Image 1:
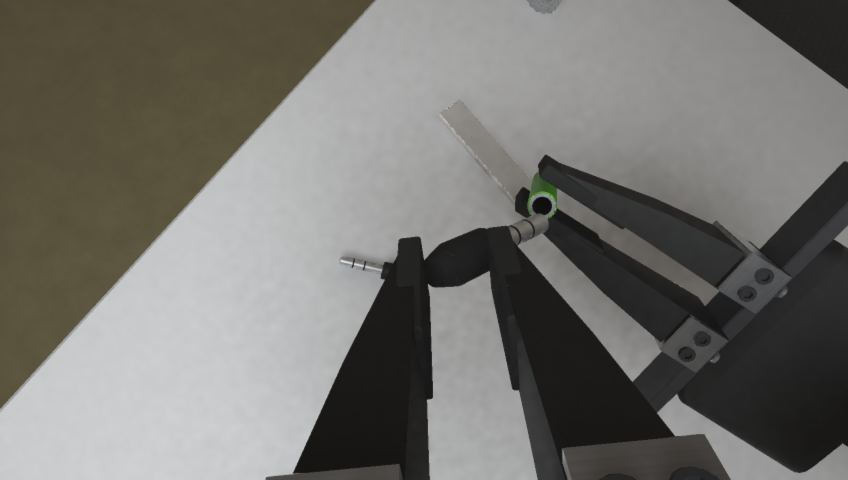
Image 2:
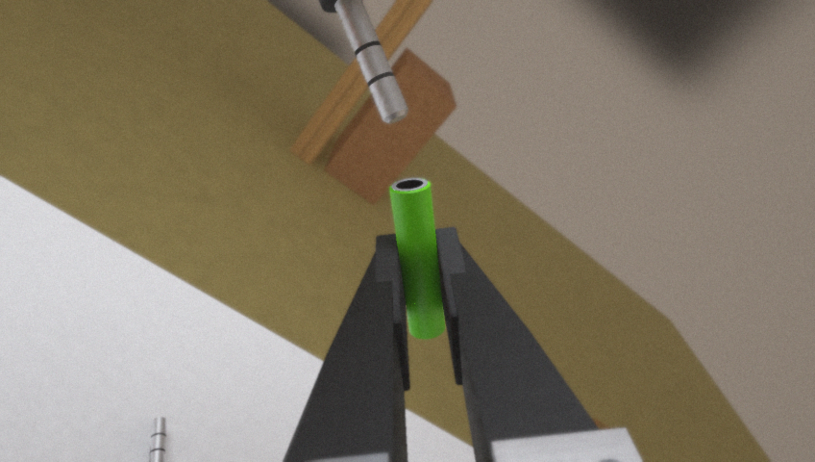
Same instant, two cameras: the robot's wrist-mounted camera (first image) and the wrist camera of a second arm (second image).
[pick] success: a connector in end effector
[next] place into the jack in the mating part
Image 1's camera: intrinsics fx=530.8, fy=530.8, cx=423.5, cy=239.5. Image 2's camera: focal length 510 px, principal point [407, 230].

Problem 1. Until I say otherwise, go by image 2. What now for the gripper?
Swing the connector's tail end 15.9 degrees right and 24.5 degrees towards the camera, pivoting on its tip. Shift the connector 0.9 mm right and 0.8 mm away from the camera. Then slide it straight in.
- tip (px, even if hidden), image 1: [541, 222]
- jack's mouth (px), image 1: [542, 206]
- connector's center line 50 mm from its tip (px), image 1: [437, 270]
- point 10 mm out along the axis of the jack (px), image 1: [541, 213]
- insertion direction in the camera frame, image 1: [0.23, -0.30, 0.92]
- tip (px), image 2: [397, 119]
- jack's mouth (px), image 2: [409, 184]
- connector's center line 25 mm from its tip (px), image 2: [354, 18]
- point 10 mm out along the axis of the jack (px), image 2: [404, 144]
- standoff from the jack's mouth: 16.2 mm
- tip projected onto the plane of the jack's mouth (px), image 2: [405, 186]
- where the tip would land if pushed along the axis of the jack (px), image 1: [542, 209]
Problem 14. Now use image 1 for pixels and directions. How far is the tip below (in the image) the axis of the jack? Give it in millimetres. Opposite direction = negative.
1.2
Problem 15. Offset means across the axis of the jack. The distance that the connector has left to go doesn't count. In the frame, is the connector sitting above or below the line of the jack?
Below
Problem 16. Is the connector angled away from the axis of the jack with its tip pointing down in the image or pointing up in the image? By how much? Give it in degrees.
up, 1.9 degrees
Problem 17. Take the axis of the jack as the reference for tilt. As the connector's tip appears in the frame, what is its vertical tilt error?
Tip tilted up
